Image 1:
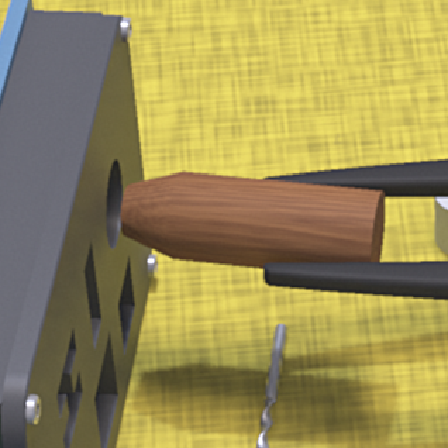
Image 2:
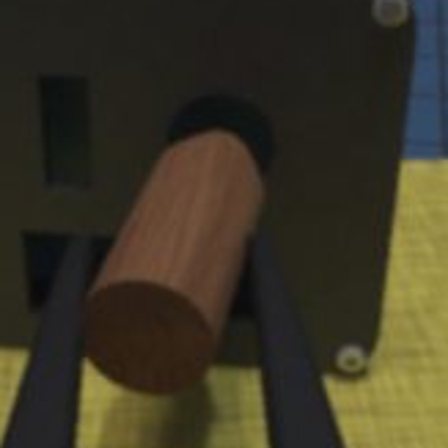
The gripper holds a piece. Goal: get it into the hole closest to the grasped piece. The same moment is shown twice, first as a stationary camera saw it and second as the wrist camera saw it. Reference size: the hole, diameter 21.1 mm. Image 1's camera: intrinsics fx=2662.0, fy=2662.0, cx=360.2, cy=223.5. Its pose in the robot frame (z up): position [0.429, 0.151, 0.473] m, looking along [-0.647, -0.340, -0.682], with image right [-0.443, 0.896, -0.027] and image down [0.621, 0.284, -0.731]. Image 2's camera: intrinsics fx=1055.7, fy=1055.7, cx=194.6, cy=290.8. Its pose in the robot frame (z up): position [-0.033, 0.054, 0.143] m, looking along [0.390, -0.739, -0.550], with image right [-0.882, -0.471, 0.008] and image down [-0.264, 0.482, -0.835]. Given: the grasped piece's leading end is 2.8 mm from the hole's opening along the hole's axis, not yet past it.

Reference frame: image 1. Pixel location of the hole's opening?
[114, 204]
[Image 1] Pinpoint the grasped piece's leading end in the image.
[126, 210]
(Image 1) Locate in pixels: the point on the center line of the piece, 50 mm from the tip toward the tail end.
[337, 231]
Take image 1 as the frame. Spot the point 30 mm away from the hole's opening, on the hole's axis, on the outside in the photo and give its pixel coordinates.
[241, 209]
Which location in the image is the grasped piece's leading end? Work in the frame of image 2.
[219, 160]
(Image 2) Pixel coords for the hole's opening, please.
[220, 145]
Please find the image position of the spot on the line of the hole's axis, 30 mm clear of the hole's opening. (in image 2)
[202, 221]
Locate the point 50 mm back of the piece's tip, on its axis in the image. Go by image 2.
[160, 304]
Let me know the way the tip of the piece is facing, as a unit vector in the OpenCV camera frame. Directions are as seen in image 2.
[0.20, -0.54, 0.82]
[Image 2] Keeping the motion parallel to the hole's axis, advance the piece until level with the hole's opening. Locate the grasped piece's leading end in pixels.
[220, 153]
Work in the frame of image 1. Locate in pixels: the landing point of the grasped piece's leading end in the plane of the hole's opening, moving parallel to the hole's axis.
[115, 209]
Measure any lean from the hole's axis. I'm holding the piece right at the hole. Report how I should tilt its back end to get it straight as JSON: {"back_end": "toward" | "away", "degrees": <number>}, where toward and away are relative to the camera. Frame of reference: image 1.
{"back_end": "away", "degrees": 3}
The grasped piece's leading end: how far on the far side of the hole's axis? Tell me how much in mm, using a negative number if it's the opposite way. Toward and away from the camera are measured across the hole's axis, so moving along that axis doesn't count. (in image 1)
1.3
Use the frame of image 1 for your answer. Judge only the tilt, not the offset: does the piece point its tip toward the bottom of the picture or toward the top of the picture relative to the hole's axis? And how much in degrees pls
Up, 3°
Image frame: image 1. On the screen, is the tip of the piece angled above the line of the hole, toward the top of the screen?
Yes
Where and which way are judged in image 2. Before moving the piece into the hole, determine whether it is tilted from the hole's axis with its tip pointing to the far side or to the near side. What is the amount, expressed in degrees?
Near side, 1°
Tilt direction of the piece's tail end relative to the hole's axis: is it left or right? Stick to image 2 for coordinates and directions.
Left
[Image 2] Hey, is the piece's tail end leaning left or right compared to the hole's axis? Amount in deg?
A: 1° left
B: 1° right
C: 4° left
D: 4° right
C
